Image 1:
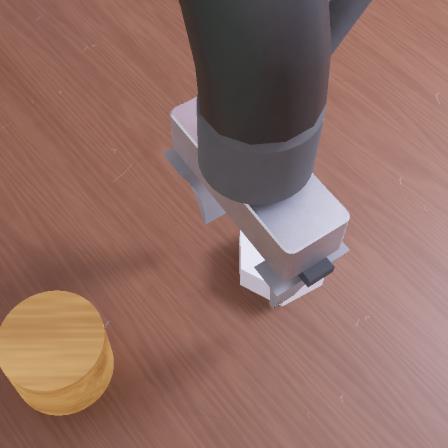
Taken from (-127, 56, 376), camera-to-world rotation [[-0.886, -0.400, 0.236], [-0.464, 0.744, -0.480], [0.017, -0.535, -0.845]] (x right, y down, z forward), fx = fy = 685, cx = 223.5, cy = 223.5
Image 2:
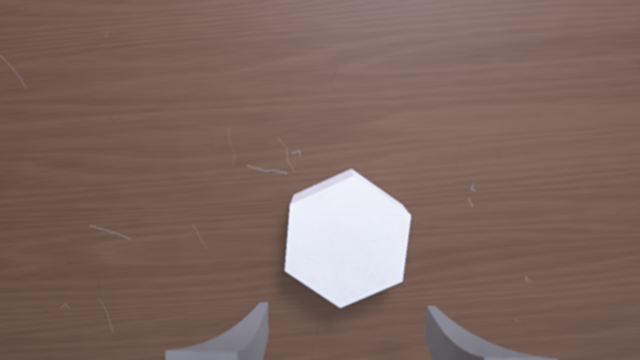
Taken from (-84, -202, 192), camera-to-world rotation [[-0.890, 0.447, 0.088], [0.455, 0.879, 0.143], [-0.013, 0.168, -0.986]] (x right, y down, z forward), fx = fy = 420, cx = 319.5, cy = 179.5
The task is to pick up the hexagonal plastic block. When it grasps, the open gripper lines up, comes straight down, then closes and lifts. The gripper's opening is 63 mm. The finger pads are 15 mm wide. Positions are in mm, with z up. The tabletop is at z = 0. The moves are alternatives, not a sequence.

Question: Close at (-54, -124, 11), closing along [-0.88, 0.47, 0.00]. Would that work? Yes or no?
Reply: No

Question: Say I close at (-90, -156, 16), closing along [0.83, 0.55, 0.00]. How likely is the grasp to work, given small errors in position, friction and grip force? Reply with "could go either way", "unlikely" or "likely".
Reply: unlikely
